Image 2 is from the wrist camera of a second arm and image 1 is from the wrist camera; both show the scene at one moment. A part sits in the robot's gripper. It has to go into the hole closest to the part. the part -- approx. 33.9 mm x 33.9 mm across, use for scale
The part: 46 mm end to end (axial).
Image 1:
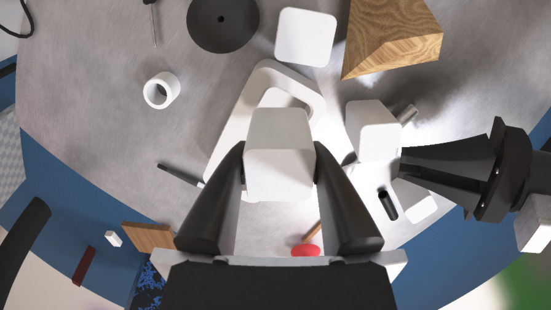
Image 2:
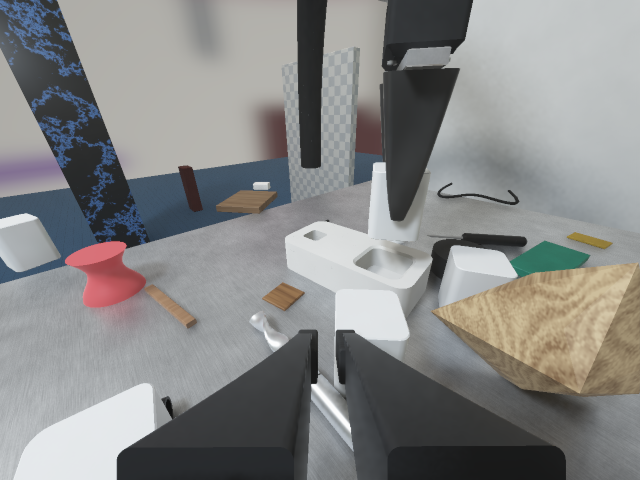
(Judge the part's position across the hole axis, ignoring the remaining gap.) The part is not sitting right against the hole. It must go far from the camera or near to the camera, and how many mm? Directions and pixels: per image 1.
Far from the camera, by 2.3 mm.
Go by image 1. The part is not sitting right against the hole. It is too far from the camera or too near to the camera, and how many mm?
Too near to the camera, by 2.3 mm.
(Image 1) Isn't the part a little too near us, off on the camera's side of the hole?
Yes
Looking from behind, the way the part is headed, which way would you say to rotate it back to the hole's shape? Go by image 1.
Clockwise.
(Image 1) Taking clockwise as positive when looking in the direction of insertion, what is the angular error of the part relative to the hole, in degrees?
-29°
